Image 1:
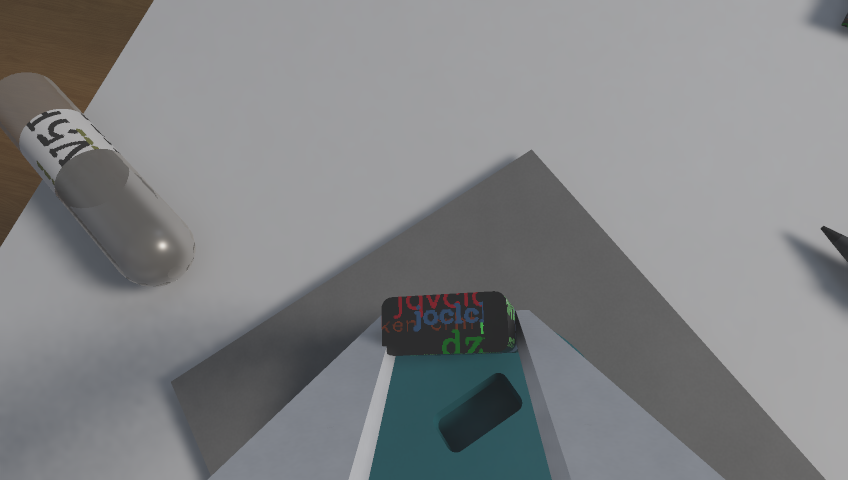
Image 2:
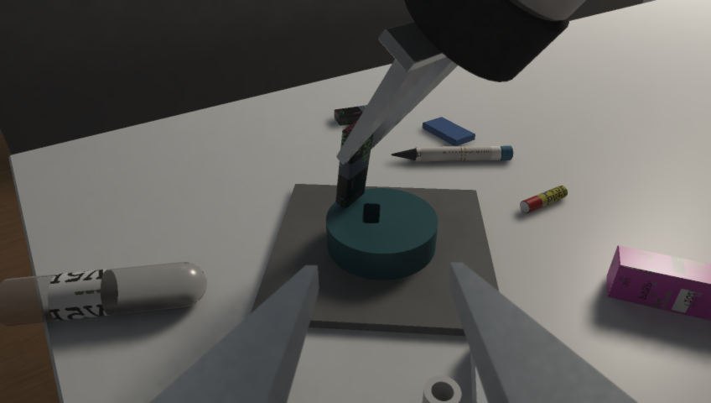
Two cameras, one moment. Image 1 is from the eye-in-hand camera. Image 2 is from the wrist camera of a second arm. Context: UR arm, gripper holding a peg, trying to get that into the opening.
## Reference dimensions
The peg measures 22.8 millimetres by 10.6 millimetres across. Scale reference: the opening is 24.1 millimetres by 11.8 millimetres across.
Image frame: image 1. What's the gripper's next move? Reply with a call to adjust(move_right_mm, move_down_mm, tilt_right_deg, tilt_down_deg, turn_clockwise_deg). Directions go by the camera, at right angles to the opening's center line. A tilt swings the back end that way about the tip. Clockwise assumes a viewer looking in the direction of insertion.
adjust(-2.3, 20.4, 5, -11, -33)
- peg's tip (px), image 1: (482, 334)
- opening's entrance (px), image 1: (477, 411)
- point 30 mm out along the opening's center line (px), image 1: (471, 397)
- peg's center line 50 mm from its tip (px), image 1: (453, 326)
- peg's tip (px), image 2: (350, 196)
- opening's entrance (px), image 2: (371, 213)
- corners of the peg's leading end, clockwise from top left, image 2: (334, 201), (354, 185), (365, 192), (345, 208)
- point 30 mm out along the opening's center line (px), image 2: (371, 176)
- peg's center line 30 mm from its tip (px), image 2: (354, 165)
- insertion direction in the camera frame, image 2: [0.01, 0.83, 0.55]
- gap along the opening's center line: 4.3 mm
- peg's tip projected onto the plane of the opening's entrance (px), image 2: (350, 201)
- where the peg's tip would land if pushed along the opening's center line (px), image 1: (482, 338)
